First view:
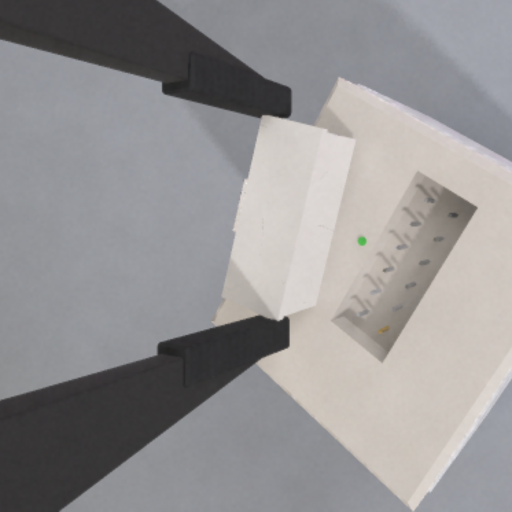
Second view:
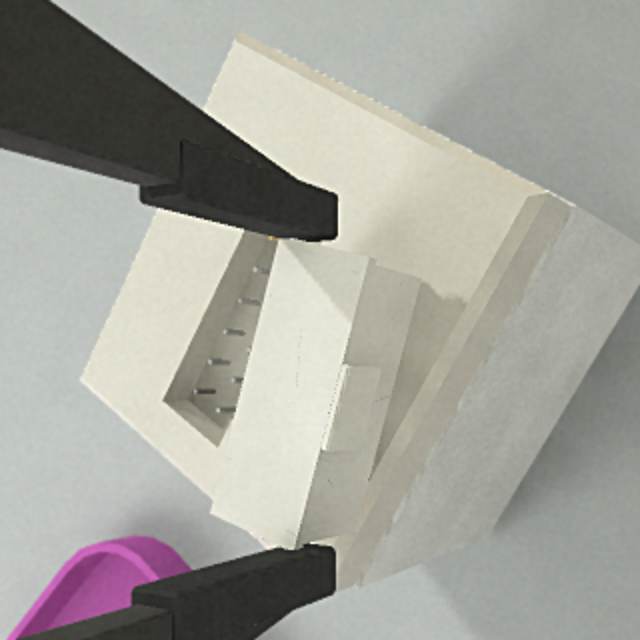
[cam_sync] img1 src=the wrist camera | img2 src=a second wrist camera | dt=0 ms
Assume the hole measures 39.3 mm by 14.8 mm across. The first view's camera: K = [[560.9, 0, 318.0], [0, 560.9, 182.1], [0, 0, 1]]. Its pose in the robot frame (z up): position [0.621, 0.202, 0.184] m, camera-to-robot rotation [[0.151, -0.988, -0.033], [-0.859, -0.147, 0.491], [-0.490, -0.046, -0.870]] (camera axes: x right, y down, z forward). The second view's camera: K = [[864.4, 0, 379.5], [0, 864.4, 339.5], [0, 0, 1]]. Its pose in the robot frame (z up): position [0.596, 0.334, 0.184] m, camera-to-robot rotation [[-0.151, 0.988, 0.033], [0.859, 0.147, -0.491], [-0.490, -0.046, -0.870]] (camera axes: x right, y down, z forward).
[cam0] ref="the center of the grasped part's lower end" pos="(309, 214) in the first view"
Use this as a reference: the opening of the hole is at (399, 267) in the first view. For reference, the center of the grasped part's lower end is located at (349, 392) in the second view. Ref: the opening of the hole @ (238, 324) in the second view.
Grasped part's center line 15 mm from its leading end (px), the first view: (273, 216)
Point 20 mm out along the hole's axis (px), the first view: (359, 277)
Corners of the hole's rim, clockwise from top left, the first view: (417, 170), (478, 207), (382, 363), (330, 320)
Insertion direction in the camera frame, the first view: [0.49, 0.05, 0.87]
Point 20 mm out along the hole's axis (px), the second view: (151, 316)
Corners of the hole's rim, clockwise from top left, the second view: (259, 199), (323, 240), (217, 448), (162, 400)
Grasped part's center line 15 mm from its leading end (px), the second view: (292, 390)
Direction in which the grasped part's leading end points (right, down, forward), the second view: [0.49, 0.07, 0.87]
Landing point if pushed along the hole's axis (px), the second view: (351, 392)
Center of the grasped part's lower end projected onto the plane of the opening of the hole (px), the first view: (310, 214)

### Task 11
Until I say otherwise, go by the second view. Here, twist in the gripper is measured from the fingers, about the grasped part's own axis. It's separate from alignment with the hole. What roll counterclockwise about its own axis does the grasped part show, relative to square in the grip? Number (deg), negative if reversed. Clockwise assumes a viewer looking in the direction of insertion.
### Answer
-16

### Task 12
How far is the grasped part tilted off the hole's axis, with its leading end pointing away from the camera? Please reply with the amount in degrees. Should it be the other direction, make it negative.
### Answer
0

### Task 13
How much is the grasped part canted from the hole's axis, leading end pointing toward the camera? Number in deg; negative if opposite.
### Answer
0

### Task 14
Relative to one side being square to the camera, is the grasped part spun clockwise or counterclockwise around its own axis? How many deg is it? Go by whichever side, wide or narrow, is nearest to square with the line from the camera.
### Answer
Clockwise, 15°

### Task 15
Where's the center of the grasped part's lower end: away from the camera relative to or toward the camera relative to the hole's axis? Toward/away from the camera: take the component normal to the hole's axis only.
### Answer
Toward

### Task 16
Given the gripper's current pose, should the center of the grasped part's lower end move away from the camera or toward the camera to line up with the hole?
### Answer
Away

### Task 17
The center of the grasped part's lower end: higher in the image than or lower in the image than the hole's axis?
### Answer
Lower

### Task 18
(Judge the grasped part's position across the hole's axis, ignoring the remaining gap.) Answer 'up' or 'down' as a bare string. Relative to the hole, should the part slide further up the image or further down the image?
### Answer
up

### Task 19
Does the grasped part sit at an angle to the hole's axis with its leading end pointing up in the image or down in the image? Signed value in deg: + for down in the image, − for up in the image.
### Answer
1

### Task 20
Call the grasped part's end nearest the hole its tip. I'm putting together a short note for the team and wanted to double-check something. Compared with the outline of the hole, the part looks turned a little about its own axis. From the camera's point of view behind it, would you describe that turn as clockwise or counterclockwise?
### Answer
Counterclockwise

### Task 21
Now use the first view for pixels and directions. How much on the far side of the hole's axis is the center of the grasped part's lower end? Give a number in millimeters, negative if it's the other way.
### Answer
20.5

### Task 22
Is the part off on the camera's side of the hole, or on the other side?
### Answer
the other side
